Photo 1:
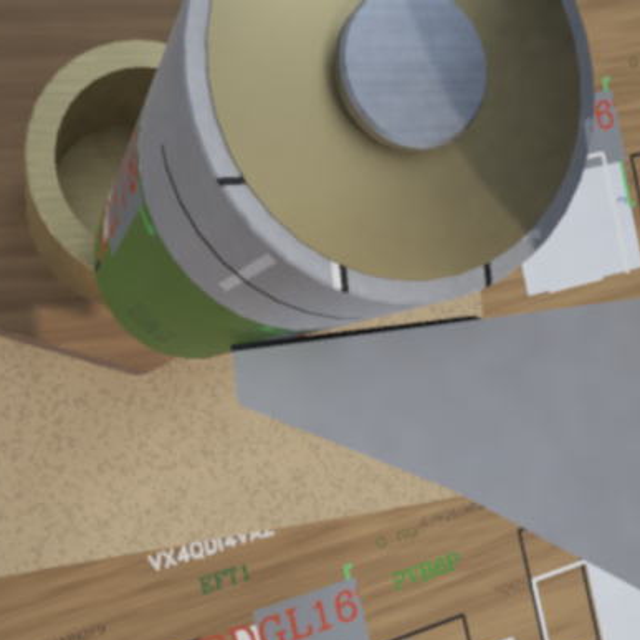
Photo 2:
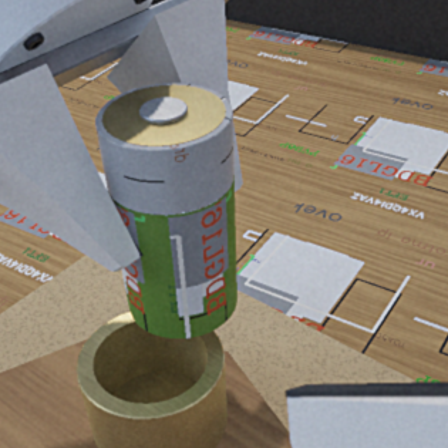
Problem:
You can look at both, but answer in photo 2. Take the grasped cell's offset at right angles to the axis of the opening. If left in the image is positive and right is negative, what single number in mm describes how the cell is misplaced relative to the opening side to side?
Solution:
-11.9 mm
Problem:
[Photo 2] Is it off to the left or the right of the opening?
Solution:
right
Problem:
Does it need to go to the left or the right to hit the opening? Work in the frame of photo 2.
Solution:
left
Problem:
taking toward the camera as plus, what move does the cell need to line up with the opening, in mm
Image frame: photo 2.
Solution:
+15.3 mm
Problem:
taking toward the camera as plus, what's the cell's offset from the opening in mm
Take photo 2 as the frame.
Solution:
-15.3 mm
